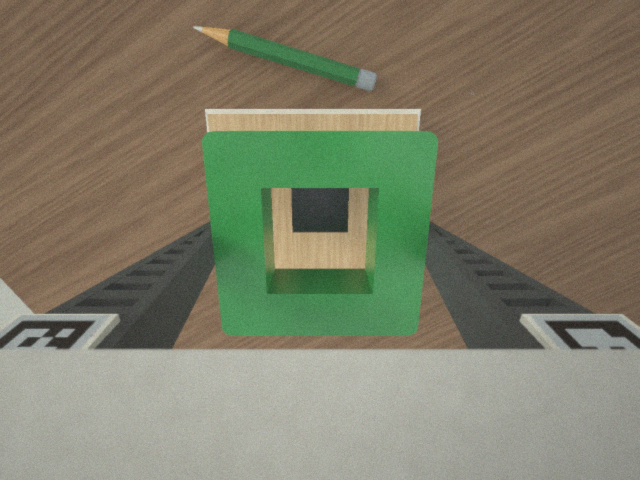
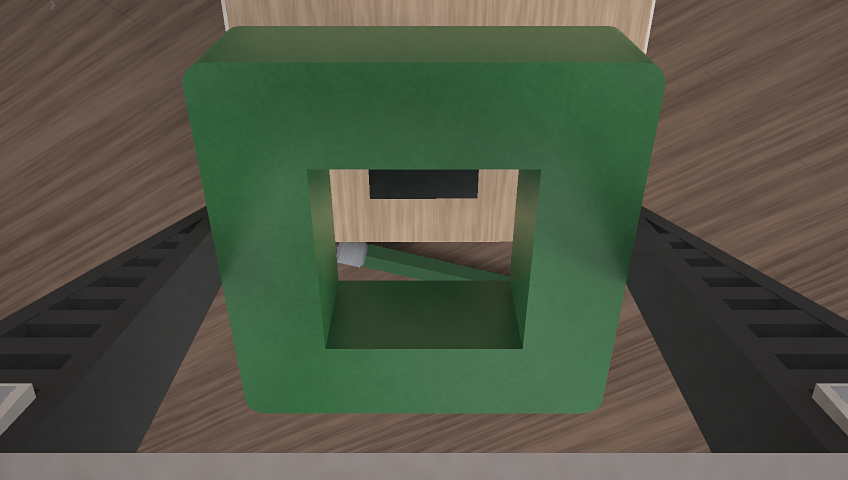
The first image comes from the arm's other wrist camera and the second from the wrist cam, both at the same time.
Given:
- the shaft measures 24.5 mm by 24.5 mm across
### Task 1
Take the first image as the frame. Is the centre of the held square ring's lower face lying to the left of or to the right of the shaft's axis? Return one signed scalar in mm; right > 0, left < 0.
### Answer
+0.1
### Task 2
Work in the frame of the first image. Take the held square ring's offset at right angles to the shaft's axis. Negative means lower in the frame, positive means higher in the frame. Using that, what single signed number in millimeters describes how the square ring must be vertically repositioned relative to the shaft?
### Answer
+1.0 mm
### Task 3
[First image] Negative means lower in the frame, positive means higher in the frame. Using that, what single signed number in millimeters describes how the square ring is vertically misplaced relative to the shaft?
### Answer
-1.0 mm
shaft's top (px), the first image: [320, 205]
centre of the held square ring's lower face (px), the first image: [319, 225]
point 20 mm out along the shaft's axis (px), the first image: [319, 216]
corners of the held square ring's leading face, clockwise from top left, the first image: [221, 130], [418, 130], [402, 305], [237, 305]
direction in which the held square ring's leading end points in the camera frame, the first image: [0.00, -0.32, 0.95]
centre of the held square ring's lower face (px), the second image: [424, 205]
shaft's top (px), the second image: [423, 149]
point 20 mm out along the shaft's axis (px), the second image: [424, 191]
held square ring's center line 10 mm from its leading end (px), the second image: [424, 233]
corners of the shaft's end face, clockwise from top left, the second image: [364, 94], [482, 94], [477, 198], [369, 198]
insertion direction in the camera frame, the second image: [0.00, -0.52, 0.85]
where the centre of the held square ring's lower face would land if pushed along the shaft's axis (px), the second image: [423, 144]
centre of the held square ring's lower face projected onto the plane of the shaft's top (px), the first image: [320, 207]
